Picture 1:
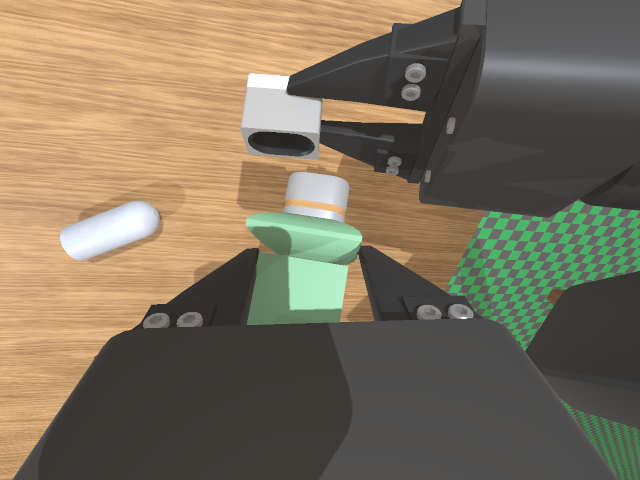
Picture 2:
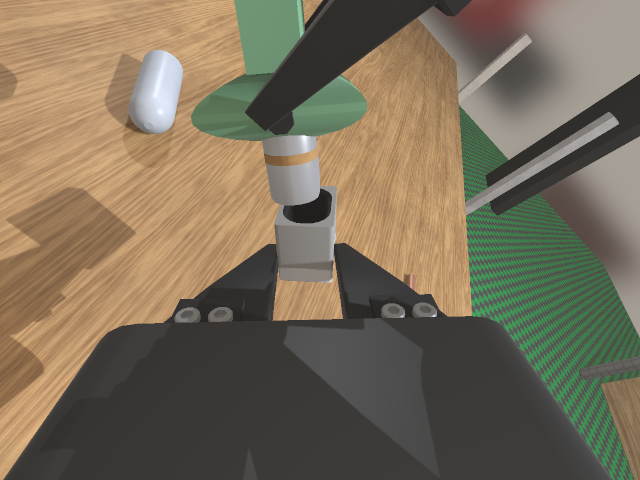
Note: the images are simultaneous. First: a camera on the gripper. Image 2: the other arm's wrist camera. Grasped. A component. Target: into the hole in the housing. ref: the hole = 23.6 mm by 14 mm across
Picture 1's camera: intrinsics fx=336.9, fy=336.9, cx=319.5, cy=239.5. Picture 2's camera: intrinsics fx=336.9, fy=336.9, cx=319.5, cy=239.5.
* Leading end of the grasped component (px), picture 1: (319, 180)
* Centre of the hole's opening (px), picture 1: (281, 144)
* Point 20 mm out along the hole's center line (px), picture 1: (276, 192)
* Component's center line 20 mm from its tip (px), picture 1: (310, 231)
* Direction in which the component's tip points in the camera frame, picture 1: [0.17, -0.97, 0.19]
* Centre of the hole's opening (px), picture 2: (308, 203)
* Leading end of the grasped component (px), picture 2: (296, 189)
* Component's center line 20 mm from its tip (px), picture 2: (288, 116)
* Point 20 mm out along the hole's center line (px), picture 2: (306, 147)
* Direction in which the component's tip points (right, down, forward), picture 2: [0.08, 0.87, 0.49]
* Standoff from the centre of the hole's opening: 13.2 mm
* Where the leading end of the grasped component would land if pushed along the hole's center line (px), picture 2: (298, 228)
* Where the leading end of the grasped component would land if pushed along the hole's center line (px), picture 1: (322, 149)
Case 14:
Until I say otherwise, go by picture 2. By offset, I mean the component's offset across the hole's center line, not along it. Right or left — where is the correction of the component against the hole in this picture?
Right
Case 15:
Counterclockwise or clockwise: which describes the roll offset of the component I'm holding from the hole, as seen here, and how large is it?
Counterclockwise, 5°.
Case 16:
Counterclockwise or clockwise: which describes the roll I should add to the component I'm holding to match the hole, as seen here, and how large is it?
Clockwise, 5°.
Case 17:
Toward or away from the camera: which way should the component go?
Away from the camera
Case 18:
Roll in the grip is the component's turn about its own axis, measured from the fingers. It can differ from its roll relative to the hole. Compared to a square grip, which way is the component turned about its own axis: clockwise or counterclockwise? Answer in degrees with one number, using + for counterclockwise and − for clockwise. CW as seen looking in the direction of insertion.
5
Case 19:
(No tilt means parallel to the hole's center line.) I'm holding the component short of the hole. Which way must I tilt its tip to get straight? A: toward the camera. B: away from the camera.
B
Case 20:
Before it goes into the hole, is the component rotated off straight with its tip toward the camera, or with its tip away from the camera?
It's rotated with its tip toward the camera.
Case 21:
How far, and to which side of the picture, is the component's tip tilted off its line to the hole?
4° to the right
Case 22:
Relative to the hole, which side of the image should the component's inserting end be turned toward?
Left
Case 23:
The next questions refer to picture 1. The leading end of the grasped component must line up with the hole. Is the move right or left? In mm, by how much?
15.7 mm left
